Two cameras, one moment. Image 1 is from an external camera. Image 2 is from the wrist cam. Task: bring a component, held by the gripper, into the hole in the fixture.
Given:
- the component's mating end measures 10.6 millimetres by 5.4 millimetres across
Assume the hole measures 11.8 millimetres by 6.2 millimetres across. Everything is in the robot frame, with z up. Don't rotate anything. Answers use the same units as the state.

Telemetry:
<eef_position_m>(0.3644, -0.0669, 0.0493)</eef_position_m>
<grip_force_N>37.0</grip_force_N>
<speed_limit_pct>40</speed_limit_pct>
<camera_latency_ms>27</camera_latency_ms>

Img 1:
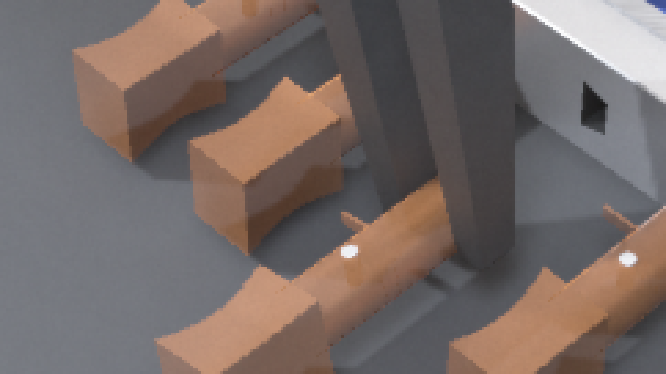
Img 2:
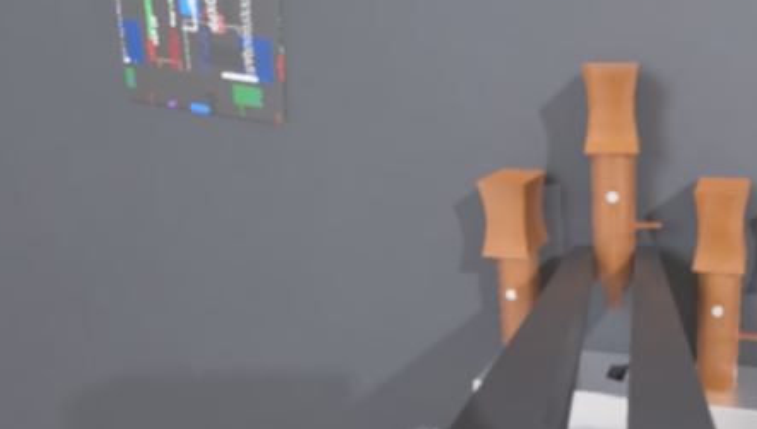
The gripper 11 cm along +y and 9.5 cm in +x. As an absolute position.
(0.4594, 0.0431, 0.0493)
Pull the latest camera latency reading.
27 ms
